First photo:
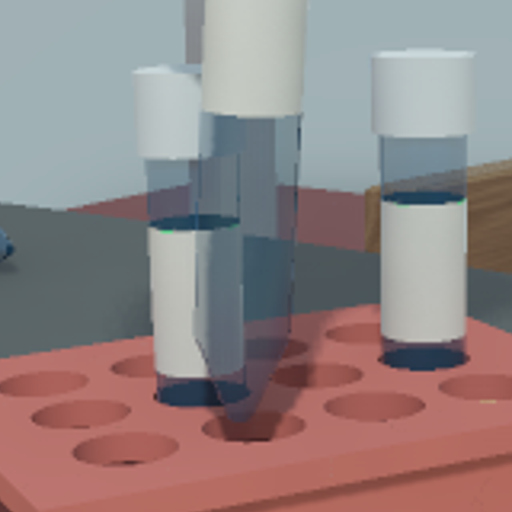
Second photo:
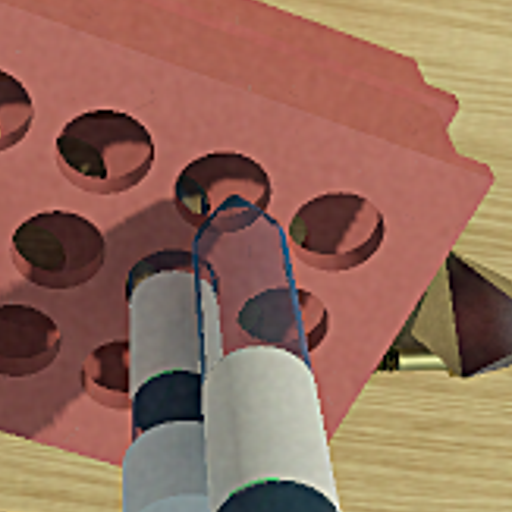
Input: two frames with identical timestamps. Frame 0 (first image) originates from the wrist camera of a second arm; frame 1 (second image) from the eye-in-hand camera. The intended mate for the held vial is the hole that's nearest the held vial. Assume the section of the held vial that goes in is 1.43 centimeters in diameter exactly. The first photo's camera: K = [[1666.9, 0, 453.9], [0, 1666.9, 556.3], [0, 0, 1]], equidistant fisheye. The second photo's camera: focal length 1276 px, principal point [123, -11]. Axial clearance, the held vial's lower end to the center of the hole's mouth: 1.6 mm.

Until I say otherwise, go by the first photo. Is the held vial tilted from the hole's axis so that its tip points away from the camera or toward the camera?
Away
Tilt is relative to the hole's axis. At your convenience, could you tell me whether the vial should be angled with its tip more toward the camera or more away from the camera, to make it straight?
Toward
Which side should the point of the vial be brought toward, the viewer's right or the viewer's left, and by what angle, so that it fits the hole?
The viewer's right, 3.9°
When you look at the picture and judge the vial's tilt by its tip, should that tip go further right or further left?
The tip should go further right.
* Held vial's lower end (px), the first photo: [239, 418]
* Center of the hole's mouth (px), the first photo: [253, 426]
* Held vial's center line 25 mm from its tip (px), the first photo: [245, 254]
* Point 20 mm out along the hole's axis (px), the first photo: [248, 295]
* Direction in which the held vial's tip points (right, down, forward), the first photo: [-0.07, 0.91, 0.40]
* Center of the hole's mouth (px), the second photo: [222, 193]
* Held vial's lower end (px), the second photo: [234, 204]
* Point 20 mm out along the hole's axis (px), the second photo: [232, 271]
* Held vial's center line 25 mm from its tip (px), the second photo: [246, 295]
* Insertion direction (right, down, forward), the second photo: [-0.01, -0.43, 0.90]
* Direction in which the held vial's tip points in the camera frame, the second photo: [0.01, -0.36, 0.93]
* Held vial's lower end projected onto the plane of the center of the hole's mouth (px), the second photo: [233, 198]
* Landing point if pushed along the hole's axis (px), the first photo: [240, 428]
